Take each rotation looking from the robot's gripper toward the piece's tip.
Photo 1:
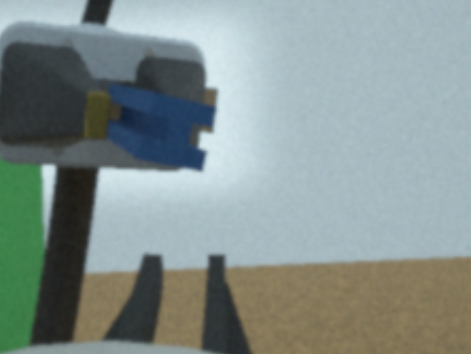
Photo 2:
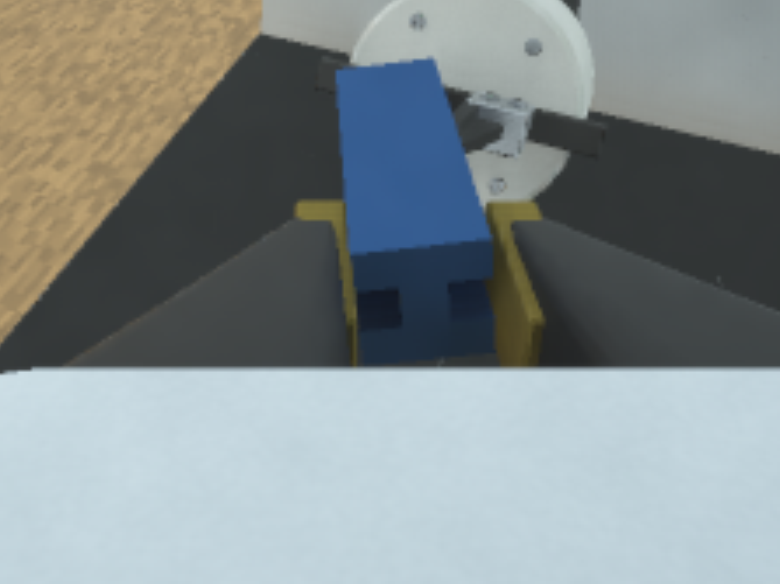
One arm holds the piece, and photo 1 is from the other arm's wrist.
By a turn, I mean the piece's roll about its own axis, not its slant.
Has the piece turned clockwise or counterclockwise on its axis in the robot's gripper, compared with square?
counterclockwise
